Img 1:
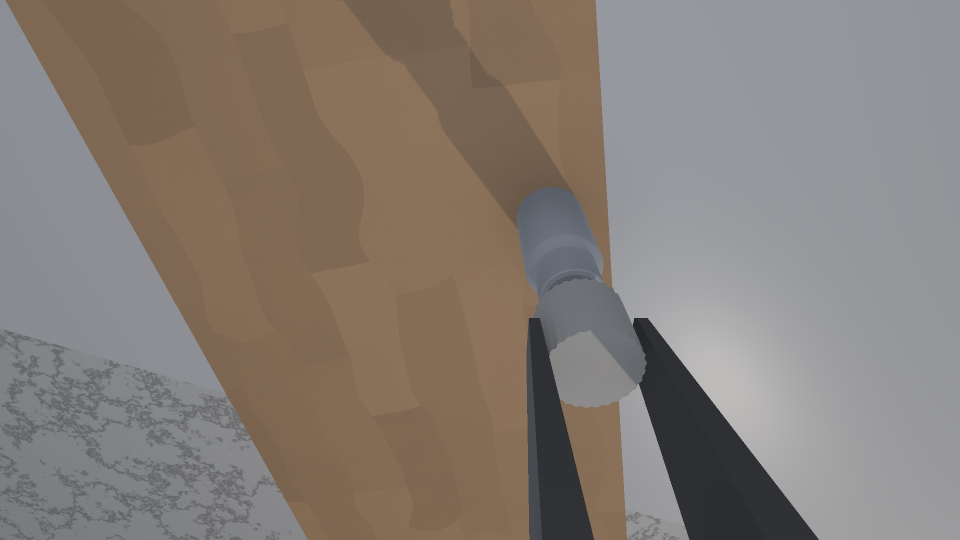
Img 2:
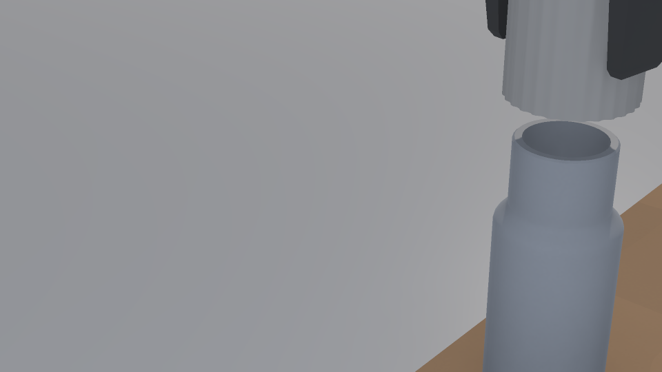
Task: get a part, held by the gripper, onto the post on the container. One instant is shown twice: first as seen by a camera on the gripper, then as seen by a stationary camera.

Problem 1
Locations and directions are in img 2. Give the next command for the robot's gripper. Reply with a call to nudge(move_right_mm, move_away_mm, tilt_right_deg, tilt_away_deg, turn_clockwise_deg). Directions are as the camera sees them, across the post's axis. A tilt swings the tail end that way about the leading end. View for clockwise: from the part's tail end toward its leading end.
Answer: nudge(-0.1, -0.1, 0, 0, 0)

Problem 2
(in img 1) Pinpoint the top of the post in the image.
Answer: (573, 298)

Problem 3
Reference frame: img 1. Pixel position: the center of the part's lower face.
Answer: (578, 316)

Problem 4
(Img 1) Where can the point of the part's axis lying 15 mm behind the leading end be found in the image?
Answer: (587, 347)

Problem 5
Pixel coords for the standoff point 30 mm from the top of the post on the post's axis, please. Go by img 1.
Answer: (591, 359)

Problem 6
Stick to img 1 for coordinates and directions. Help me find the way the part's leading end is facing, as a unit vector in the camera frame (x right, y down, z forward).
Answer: [0.00, -0.51, 0.86]

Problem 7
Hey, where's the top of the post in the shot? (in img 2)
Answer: (566, 138)

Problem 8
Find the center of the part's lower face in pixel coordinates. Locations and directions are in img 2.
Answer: (570, 94)

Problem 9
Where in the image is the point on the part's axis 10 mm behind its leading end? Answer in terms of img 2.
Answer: (575, 47)

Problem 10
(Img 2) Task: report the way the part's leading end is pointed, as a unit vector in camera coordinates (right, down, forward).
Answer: [0.01, 0.89, 0.45]

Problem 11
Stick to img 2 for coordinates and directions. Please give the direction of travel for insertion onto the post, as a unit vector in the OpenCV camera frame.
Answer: [0.01, 0.89, 0.46]

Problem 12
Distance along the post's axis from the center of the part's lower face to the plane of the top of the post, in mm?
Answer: 9.6 mm

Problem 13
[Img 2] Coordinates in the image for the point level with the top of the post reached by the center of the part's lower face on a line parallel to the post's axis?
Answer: (566, 138)

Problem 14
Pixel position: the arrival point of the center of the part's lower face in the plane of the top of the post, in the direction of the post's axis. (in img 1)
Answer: (573, 299)
